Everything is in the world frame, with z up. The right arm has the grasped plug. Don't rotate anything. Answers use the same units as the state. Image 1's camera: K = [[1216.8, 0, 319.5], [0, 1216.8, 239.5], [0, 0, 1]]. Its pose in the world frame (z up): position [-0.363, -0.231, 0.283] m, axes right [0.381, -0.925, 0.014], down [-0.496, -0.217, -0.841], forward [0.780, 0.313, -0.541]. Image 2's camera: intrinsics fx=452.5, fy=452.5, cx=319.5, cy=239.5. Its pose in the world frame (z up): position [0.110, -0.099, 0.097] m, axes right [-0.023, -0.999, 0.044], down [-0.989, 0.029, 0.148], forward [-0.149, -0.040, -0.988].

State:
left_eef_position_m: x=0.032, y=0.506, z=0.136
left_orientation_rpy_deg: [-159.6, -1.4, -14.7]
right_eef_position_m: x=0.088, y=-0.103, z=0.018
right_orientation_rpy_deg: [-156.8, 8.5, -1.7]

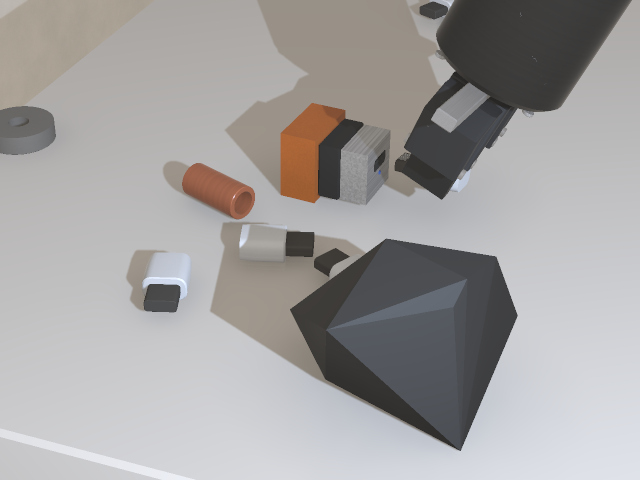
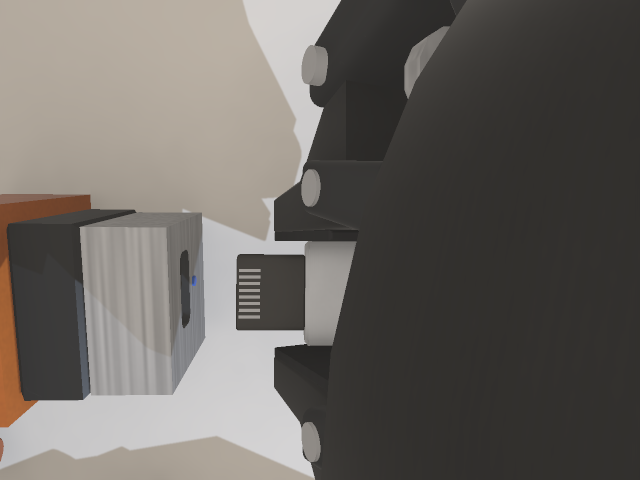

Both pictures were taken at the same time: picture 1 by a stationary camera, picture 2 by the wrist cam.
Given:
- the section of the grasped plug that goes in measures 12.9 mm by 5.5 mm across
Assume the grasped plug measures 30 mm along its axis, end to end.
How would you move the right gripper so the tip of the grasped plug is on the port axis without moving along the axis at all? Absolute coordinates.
x=0.088, y=-0.103, z=0.016
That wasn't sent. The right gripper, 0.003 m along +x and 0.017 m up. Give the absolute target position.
x=0.091, y=-0.103, z=0.035
